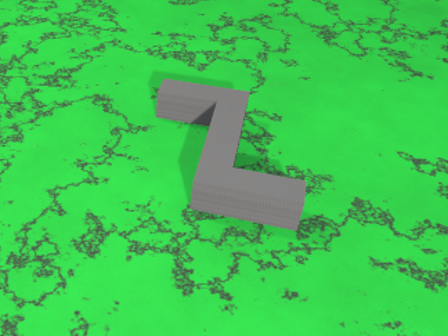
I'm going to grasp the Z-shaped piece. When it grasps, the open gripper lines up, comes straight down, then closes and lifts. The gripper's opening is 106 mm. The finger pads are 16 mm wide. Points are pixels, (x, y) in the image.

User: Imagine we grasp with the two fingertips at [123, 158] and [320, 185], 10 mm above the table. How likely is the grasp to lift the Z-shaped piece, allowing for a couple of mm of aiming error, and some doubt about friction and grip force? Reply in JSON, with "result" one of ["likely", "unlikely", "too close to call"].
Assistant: {"result": "likely"}
